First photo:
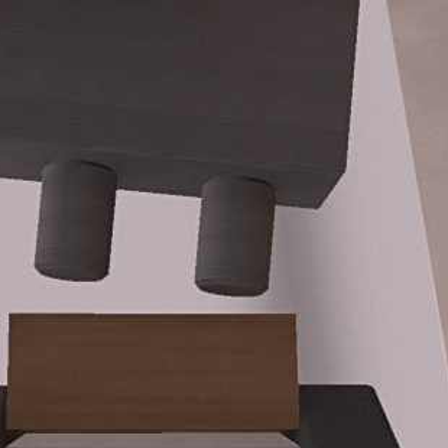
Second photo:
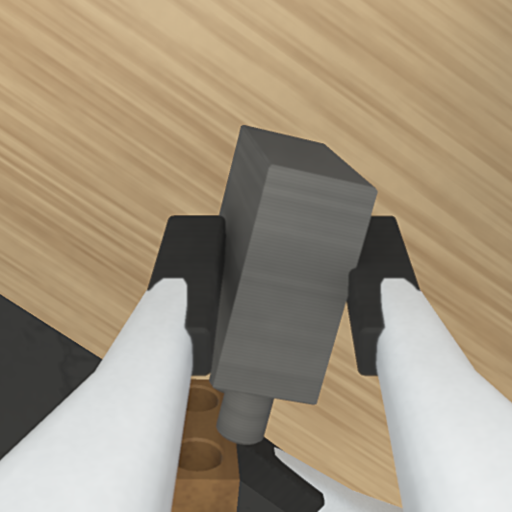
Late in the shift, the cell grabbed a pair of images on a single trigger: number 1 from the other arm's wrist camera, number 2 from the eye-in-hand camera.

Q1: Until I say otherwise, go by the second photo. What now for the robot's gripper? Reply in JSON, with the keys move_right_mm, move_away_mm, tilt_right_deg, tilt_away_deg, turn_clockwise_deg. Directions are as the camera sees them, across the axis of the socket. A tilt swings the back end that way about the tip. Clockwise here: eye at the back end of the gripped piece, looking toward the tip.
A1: {"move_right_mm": -6.6, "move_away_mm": -0.3, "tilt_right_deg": -9, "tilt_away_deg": -6, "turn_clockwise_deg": 2}
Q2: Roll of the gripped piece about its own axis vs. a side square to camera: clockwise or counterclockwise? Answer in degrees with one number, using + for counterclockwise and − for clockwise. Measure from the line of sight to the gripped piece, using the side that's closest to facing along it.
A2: 12
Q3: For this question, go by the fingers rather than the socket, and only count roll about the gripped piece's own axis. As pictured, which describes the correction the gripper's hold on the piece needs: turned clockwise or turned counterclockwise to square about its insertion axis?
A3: It needs to be turned clockwise.
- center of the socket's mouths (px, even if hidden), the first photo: x=152, y=331
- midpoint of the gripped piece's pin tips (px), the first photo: x=151, y=283
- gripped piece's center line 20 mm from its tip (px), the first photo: x=166, y=107
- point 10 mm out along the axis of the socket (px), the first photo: x=151, y=250
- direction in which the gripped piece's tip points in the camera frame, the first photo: [-0.09, 0.99, -0.06]
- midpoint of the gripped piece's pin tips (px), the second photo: x=234, y=408
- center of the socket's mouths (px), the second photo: x=196, y=424
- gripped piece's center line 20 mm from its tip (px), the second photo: x=261, y=306
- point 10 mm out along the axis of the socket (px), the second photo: x=199, y=375
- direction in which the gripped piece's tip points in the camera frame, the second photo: [-0.25, 0.94, 0.22]
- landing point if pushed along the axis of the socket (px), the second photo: x=232, y=425
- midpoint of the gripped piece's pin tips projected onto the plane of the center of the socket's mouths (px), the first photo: x=151, y=314
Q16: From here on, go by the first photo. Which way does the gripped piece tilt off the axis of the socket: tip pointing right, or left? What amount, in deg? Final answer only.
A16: 5 degrees left
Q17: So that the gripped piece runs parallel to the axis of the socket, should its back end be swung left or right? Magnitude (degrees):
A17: 5 degrees left
